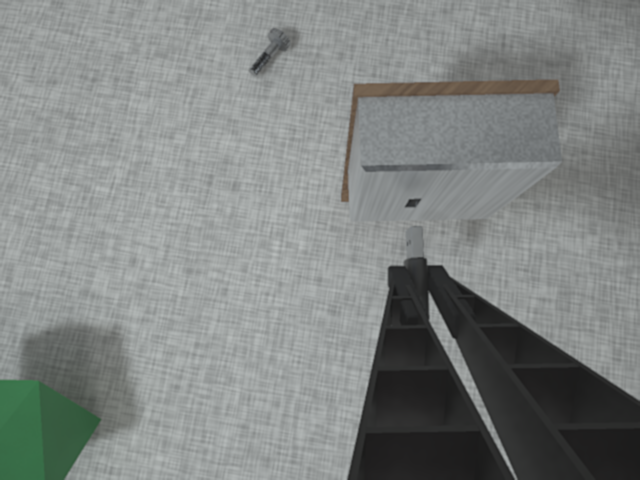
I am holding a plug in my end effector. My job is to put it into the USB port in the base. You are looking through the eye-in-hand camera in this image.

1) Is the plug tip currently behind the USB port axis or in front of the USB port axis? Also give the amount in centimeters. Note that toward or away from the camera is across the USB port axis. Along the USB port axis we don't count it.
behind, 0.20 cm

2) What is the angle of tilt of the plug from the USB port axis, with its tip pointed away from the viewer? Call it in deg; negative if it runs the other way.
-5

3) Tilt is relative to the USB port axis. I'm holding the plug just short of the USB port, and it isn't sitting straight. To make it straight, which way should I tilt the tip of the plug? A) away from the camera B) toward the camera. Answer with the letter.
A

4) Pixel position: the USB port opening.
[412, 203]

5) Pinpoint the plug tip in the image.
[413, 228]

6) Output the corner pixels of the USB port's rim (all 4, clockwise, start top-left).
[409, 198], [422, 198], [415, 207], [403, 207]

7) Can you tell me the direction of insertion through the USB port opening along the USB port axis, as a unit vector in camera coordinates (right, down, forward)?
[-0.02, -0.98, 0.21]

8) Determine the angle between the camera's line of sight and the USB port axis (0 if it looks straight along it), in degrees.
74°

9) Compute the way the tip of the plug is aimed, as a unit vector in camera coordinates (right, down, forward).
[-0.02, -0.99, 0.12]

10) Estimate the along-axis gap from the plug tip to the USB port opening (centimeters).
0.95 cm

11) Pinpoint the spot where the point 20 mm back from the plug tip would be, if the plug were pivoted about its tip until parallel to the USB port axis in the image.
[416, 279]

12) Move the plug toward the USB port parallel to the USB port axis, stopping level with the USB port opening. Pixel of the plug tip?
[412, 204]
